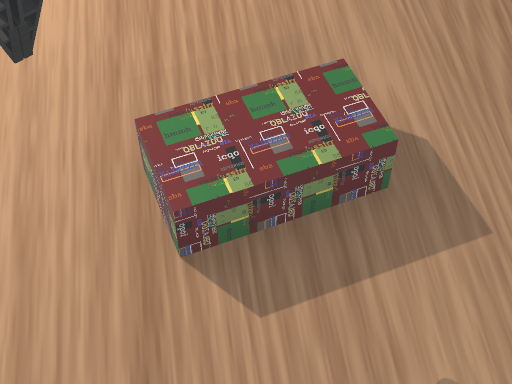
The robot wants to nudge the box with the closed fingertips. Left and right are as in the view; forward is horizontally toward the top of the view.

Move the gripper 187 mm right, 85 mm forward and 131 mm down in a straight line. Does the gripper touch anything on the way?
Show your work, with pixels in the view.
Path of the gripper's tip: (17, 51) to (313, 99)
Height above the table: 165 mm to 34 mm
After 197 mm, a finger hits the box at (269, 101).
Answer: Yes.
